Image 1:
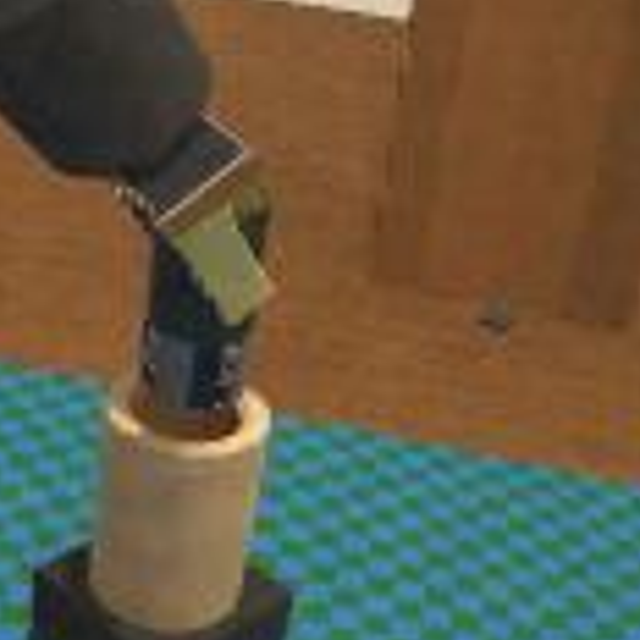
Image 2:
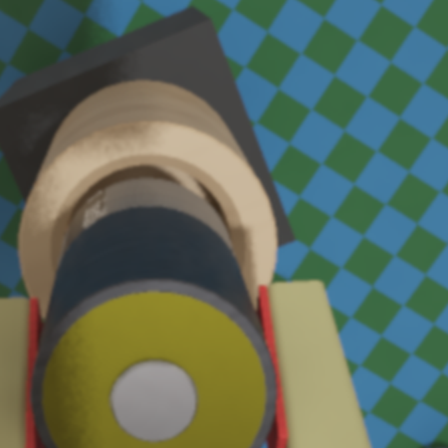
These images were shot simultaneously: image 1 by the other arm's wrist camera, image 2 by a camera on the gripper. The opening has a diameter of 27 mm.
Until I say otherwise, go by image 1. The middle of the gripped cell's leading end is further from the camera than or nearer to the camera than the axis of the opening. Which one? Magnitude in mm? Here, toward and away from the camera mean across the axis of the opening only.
0 mm
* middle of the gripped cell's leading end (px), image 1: x=191, y=382
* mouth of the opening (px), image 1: x=188, y=407
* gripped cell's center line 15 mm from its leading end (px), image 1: x=198, y=328
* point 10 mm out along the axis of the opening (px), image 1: x=193, y=372
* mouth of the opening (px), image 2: x=148, y=250
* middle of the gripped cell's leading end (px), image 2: x=146, y=261
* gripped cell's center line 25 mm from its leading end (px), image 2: x=149, y=317
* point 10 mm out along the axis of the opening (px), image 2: x=149, y=268
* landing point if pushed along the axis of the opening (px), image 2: x=145, y=249
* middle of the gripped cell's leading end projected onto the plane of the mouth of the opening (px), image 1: x=188, y=406
